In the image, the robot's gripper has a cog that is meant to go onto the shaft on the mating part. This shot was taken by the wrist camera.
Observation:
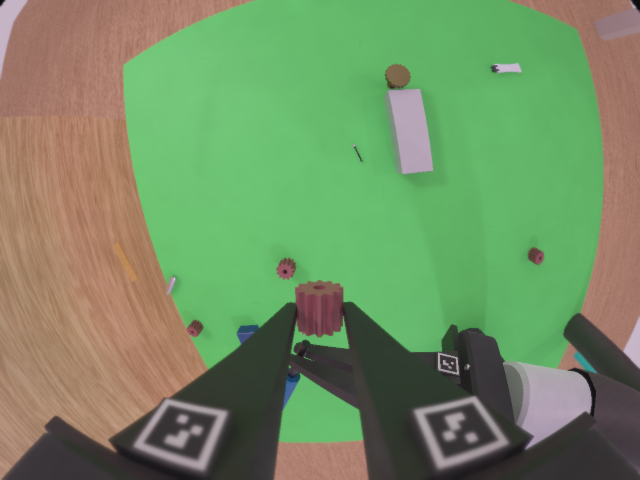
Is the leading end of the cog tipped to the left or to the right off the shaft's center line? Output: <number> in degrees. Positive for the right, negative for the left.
22

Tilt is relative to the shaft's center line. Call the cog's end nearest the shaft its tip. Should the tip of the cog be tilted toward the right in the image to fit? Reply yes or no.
no

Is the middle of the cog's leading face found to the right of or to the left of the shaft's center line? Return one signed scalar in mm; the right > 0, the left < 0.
2.9

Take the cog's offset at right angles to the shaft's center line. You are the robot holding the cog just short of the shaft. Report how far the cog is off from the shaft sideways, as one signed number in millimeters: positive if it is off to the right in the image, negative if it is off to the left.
+2.9 mm

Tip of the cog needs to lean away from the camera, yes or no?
Yes

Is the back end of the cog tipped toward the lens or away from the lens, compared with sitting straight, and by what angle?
Away from the lens, 13°

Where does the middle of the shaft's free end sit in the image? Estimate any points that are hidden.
(306, 343)

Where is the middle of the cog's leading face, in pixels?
(319, 326)

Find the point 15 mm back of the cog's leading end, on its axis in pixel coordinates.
(319, 300)

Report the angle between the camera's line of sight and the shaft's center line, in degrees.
42

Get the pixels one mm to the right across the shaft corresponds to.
1.7

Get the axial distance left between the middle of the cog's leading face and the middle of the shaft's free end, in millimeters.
17.6

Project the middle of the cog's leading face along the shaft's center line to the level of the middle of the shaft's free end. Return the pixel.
(310, 345)
